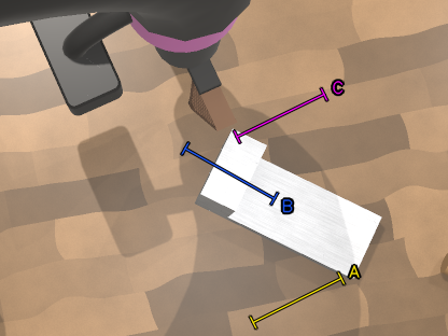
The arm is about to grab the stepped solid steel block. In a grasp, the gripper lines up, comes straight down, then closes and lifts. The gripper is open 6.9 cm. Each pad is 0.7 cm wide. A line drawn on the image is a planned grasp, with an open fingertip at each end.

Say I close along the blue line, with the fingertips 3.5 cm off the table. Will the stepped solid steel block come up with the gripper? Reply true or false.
true
